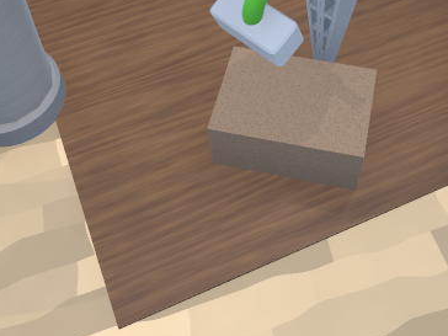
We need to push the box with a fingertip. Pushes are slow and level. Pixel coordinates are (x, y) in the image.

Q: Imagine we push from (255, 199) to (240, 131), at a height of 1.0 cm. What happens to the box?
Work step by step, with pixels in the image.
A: In the image, it goes mostly up.
The center of mass is at (293, 117). Projected to the push's height, it's at (293, 127).
The push's line passes left of the center of mass.
Pushing up, left of the center of mass, turns it clockwise.
Answer: It slides, and turns clockwise by about 30° (seen from above).
